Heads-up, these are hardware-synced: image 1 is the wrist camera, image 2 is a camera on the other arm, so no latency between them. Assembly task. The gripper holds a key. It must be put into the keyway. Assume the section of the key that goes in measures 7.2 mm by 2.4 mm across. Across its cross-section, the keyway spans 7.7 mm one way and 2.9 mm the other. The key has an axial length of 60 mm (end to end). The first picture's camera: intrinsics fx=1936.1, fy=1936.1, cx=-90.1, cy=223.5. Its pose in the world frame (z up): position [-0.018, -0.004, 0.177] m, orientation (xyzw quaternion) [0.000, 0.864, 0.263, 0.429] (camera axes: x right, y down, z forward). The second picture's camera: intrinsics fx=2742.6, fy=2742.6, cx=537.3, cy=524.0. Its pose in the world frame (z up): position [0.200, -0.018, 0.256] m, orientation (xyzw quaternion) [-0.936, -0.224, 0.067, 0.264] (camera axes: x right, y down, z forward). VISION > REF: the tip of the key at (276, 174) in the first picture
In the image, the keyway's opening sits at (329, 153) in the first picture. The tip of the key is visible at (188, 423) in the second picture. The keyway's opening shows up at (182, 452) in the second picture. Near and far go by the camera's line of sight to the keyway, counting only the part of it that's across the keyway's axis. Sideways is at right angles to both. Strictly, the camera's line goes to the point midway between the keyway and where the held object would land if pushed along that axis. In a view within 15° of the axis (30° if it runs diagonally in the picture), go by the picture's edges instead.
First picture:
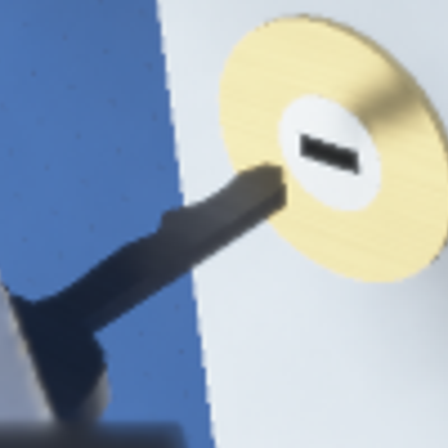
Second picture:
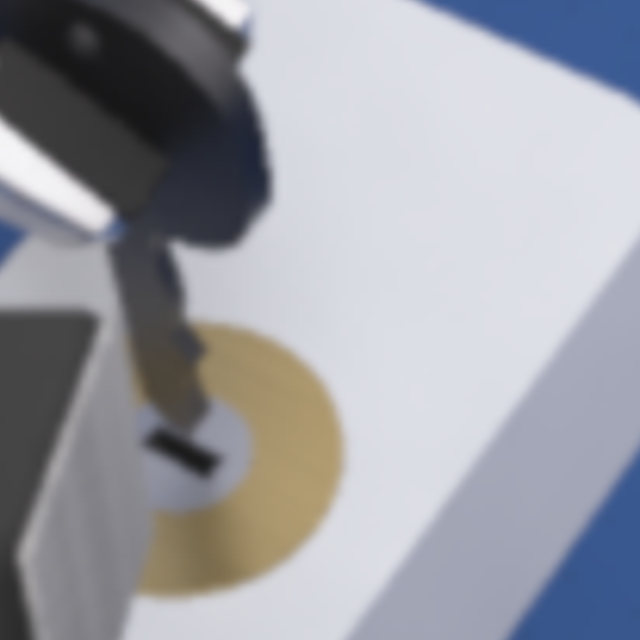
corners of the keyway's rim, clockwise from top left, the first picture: (299, 132), (358, 151), (360, 175), (301, 156)
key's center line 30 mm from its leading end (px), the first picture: (71, 308)
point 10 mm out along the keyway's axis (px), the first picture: (266, 196)
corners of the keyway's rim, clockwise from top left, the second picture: (157, 423), (225, 458), (207, 481), (139, 445)
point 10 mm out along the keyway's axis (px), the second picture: (169, 391)
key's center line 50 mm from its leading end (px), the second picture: (104, 66)
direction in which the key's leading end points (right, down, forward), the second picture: [0.02, 0.51, 0.86]
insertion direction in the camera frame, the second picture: [0.01, 0.52, 0.85]
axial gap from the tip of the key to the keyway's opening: 6.4 mm
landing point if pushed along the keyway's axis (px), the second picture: (196, 461)
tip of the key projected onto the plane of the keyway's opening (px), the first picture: (316, 148)
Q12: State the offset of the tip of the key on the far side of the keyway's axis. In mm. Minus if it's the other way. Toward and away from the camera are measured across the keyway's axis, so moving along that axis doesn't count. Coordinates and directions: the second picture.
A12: -1.3
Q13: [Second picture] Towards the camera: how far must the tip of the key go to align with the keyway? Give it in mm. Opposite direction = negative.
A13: -1.3
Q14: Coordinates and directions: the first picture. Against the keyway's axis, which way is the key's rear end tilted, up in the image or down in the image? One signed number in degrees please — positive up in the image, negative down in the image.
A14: 1
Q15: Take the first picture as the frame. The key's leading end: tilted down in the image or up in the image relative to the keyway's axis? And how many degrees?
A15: down, 1°
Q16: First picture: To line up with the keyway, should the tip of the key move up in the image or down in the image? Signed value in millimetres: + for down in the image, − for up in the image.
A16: 1.3
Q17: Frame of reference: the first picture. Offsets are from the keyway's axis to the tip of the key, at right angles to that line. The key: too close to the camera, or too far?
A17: Too far
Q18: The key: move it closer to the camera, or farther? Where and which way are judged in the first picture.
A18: Closer
